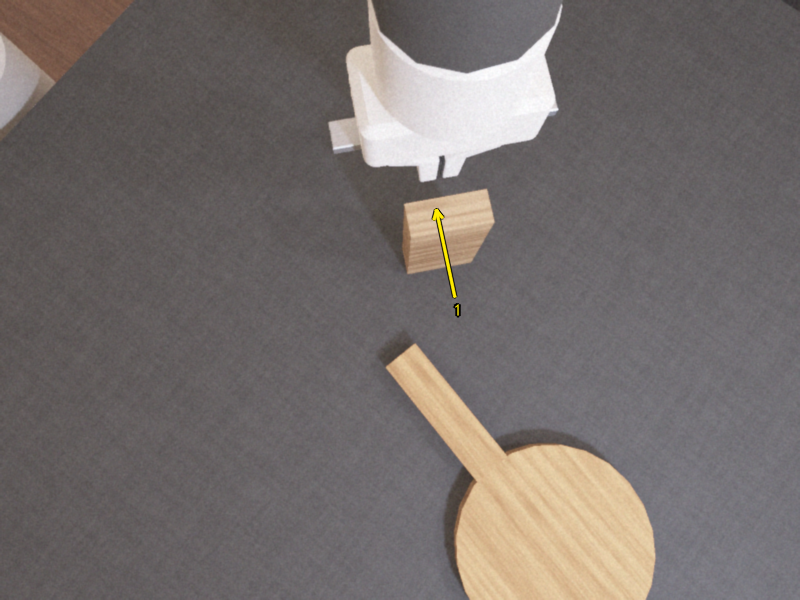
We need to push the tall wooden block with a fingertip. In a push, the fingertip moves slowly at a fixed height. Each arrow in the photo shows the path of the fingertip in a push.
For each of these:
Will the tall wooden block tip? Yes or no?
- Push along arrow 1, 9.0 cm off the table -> Yes
